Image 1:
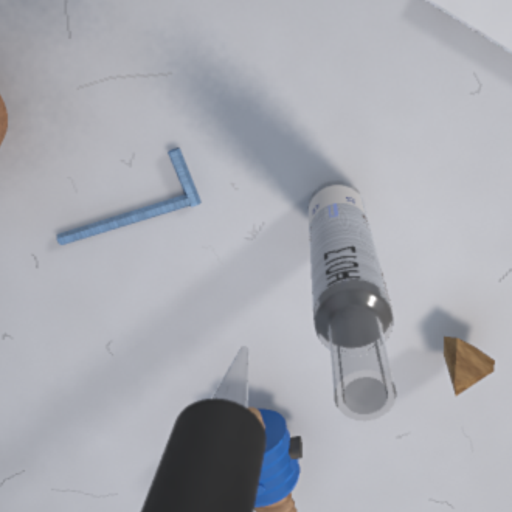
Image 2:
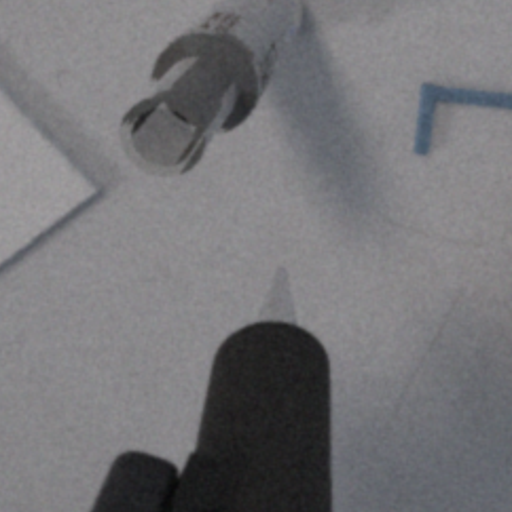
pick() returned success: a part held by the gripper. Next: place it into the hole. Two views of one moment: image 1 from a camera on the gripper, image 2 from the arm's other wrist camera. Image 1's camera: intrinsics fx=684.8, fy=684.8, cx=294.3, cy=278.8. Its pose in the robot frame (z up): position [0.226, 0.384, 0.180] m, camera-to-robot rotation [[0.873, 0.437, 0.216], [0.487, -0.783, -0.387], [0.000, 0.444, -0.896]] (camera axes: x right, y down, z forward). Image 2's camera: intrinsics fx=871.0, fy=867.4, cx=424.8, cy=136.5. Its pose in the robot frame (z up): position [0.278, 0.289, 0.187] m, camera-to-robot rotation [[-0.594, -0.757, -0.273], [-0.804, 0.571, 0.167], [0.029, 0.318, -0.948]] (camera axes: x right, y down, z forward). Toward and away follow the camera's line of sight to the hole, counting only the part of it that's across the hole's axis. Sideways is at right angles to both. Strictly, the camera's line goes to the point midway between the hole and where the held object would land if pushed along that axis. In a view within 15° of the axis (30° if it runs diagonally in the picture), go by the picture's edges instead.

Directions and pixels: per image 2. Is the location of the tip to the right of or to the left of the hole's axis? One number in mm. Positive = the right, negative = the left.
19.7
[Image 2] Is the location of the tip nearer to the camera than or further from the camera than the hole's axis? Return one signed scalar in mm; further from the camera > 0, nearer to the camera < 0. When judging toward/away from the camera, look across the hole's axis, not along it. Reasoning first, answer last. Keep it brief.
Image 2: tip at [281, 271], hole at [162, 137]
Image 1: tip at [244, 349], hole at [365, 395]
Let g be the gap along the axis, d the offset away from image 2's camera, and s the offset to the right in image 2
s ≈ 19.7 mm
In image 2 it looks 4.6 mm out along the axis: 0.4 g + 0.89 d - 0.21 s = 4.6
In image 1 it looks -9.5 mm out along the axis: 0.59 g - 0.78 d - 0.18 s = -9.5
Solving: g = 1.8 mm, d = 9.0 mm
Answer: 9.0
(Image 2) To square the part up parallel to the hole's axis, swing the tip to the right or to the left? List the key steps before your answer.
Tip at [281, 271]
30 mm back along its center line: [265, 432]
If it were straight, that would be at [239, 423]
The difference has a component of 27.8 px to the right
At about 10.86 px/mm, that's 27.8 / 10.86 = 2.6 mm
Its tail end leans asin(2.6 / 30) = 5° that way, so its tip points to the left
Answer: right
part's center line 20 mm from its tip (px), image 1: [220, 433]
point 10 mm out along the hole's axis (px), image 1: [371, 435]
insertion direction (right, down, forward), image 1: [0.00, -0.44, 0.90]
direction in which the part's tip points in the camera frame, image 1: [0.09, -0.44, 0.89]
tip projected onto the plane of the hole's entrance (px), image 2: [282, 264]
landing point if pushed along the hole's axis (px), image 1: [245, 343]
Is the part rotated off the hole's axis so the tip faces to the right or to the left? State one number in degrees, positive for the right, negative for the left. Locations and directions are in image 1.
5
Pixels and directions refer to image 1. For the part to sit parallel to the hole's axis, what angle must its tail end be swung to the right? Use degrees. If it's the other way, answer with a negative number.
5
